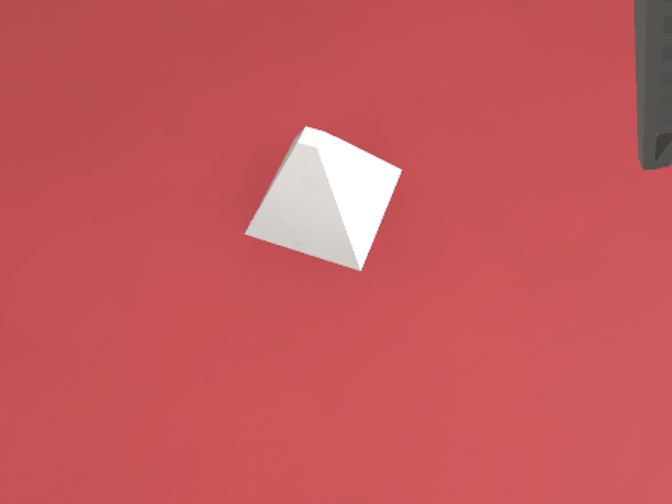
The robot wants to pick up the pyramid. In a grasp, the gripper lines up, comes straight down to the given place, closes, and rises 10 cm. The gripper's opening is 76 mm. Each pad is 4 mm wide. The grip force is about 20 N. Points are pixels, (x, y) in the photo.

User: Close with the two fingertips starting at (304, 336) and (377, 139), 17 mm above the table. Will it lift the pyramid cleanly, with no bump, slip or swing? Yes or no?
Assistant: No
